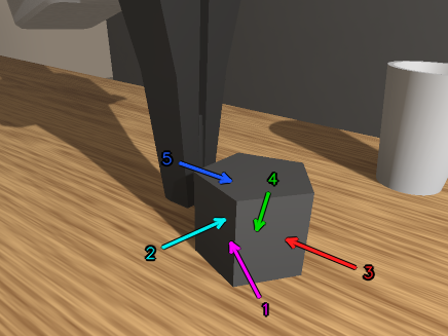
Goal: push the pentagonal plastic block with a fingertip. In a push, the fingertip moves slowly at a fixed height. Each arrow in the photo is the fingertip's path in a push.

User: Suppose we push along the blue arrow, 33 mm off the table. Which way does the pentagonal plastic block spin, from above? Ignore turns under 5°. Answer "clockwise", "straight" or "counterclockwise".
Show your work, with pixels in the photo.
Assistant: The push goes from [180, 163] to [229, 180].
In the photo, it goes mostly right.
The center of mass is at [254, 215]. Projected to the push's height, it's at [256, 189].
The push's line passes through the center of mass.
Pushing right, through the center of mass, slides it with almost no turn.
Answer: straight
